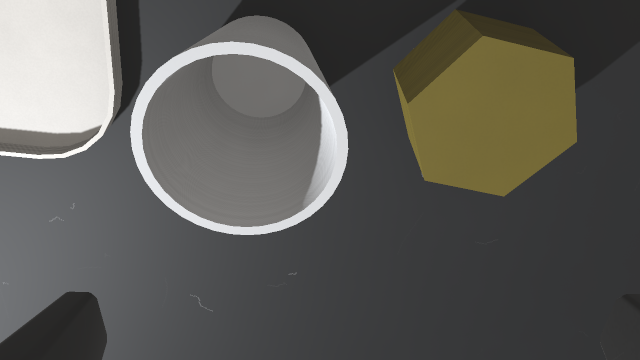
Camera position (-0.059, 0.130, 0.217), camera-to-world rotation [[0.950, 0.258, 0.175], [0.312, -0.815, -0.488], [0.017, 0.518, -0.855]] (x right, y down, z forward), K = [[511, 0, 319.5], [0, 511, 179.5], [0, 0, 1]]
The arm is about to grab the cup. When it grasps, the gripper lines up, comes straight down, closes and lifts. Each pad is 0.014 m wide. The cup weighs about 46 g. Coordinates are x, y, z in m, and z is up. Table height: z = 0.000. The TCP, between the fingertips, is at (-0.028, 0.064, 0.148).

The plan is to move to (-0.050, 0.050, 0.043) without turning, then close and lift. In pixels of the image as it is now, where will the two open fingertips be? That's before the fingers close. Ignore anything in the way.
(138, 115) and (397, 118)

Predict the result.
It's held firmly, and lifts cleanly.
